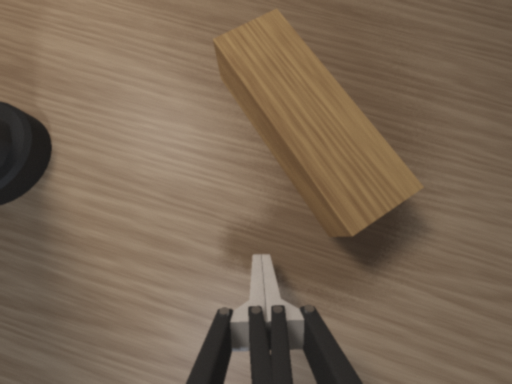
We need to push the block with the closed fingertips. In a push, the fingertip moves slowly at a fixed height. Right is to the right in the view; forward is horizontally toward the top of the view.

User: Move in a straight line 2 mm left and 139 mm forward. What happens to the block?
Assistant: It slides, and turns clockwise by about 10° (seen from above).
